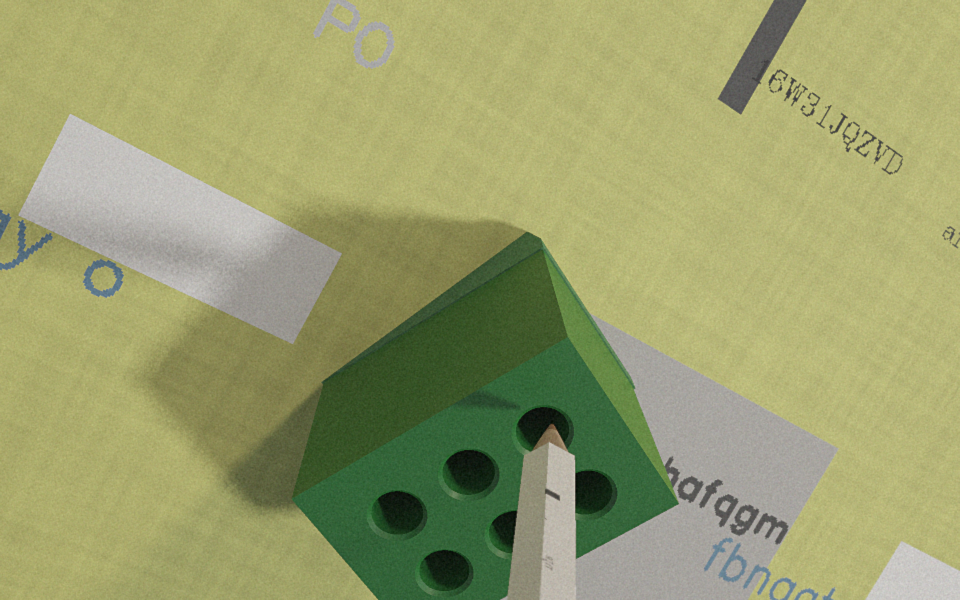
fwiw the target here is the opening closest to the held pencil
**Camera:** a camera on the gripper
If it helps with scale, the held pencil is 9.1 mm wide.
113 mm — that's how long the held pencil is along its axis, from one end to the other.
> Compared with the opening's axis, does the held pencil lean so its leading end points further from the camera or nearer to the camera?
Further
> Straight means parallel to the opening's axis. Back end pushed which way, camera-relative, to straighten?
Away from the camera.
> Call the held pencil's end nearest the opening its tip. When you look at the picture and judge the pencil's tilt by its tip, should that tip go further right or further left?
The tip should go further left.
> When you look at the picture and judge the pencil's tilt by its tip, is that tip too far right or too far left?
The tip is too far right.
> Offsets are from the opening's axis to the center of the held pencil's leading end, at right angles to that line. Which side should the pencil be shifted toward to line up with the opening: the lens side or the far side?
the far side
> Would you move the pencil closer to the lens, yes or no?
No
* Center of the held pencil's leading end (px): [551, 426]
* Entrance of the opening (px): [542, 432]
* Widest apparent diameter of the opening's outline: 54 px
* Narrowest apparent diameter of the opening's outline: 46 px
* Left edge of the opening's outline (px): [516, 437]
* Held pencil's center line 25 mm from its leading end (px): [548, 492]
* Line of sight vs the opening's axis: 31 degrees
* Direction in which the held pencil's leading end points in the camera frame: [0.10, -0.26, 0.96]
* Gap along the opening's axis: 5.5 mm
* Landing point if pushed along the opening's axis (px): [548, 411]
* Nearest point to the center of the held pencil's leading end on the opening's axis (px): [545, 448]
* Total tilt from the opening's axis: 10 degrees
